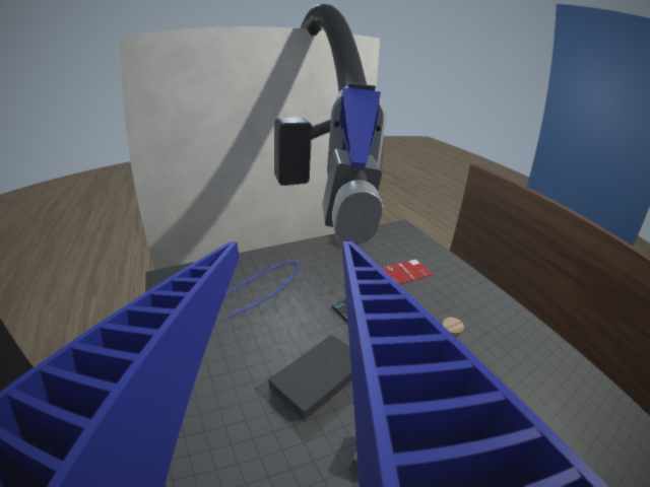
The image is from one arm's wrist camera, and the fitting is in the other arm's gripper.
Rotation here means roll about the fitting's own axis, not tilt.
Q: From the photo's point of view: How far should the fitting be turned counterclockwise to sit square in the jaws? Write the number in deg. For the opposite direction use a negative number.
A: 7
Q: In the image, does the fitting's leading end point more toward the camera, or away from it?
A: Toward
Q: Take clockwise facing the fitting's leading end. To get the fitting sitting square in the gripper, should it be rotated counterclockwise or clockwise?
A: Counterclockwise
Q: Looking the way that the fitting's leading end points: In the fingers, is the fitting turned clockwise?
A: No
